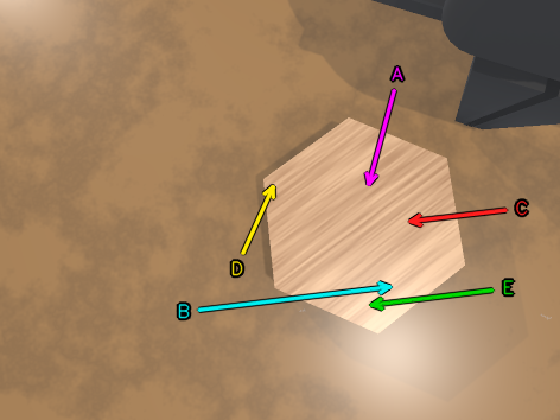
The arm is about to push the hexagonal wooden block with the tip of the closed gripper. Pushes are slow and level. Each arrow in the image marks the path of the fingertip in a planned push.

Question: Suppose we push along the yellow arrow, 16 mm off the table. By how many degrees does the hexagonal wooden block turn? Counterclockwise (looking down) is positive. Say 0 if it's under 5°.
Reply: -17
